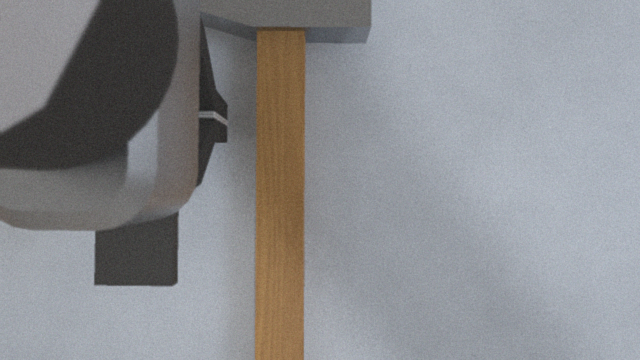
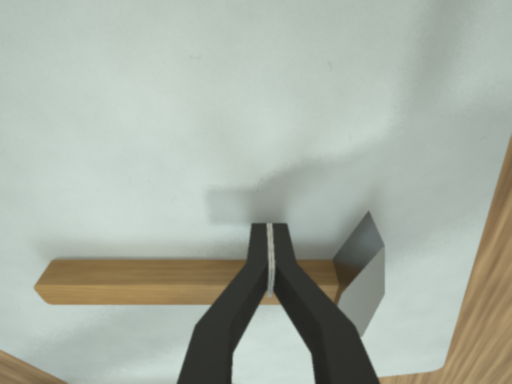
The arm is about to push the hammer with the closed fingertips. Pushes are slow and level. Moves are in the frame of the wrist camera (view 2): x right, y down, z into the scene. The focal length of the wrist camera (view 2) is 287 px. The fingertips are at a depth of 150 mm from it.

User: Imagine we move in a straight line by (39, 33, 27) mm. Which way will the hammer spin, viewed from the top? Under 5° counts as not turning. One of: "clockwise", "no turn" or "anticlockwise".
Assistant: anticlockwise
